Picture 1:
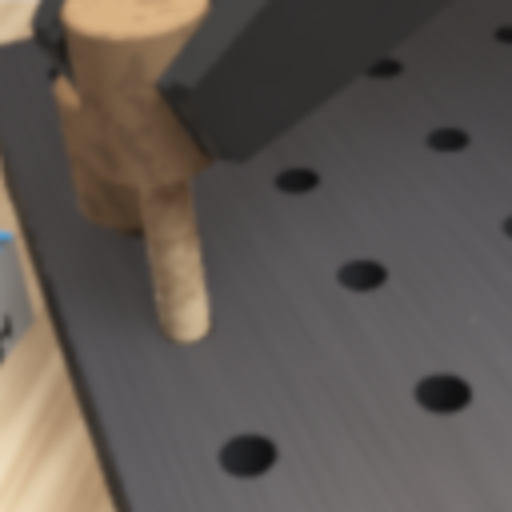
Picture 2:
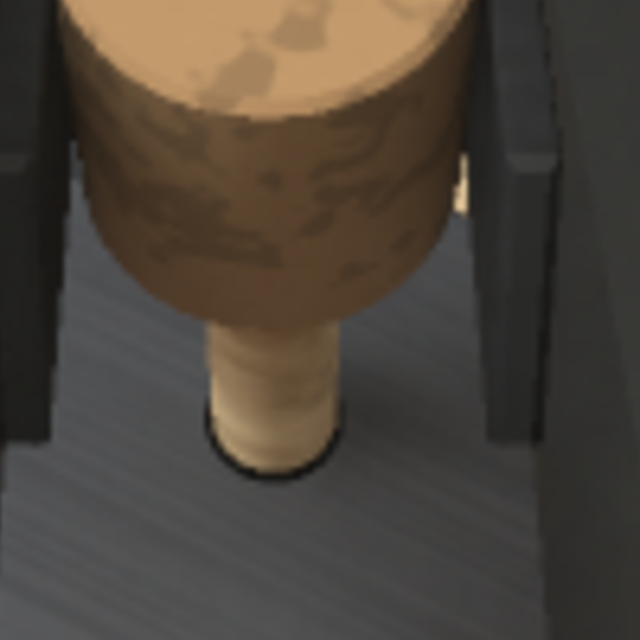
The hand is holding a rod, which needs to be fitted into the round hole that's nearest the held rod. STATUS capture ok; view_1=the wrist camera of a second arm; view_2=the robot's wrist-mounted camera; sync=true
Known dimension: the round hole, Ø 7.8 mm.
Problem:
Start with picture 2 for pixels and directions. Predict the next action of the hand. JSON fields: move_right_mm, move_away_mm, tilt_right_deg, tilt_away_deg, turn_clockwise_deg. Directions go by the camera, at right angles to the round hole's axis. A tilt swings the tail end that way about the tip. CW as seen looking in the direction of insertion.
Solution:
{"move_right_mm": 0.0, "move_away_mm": -0.2, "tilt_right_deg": 0, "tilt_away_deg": 0, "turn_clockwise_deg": 0}
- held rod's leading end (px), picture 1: (185, 326)
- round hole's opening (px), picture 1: (186, 326)
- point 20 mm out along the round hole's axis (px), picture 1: (169, 216)
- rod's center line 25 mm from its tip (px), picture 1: (163, 186)
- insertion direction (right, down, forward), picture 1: [0.09, 0.79, 0.61]
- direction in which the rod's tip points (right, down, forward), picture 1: [0.09, 0.79, 0.61]
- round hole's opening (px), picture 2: (274, 418)
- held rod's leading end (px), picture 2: (274, 413)
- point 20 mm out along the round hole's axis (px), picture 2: (273, 266)
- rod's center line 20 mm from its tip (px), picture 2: (272, 260)
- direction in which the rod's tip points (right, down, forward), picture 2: [0.01, 0.47, 0.88]
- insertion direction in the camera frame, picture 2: [0.00, 0.47, 0.88]
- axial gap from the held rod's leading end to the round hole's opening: 0.2 mm
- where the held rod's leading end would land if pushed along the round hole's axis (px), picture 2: (274, 414)
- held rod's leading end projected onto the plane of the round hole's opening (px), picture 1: (185, 327)
